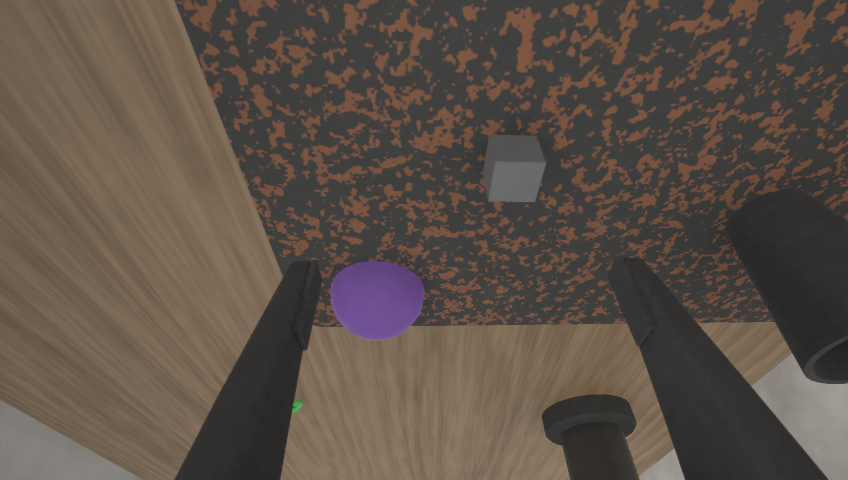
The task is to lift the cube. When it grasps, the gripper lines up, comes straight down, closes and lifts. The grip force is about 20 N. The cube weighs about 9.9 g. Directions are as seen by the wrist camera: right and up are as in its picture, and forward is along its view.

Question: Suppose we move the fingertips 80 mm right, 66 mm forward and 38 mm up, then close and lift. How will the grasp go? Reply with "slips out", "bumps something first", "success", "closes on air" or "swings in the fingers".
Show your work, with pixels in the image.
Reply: Open fingertips: [513, 183] and [708, 181]
Their height above the table: 7 mm
Way in: a finger hits the cube at [518, 201].
Answer: bumps something first

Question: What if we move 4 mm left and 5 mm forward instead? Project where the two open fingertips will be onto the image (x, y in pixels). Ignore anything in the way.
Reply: [311, 268] and [591, 265]

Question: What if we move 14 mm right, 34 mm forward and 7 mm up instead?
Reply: [373, 247] and [606, 245]

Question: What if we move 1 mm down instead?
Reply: [320, 272] and [611, 268]

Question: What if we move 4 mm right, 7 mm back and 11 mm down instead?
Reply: [326, 304] and [633, 300]

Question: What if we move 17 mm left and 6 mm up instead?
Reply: [270, 250] and [562, 247]

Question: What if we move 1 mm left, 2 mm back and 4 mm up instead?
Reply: [314, 257] and [609, 254]
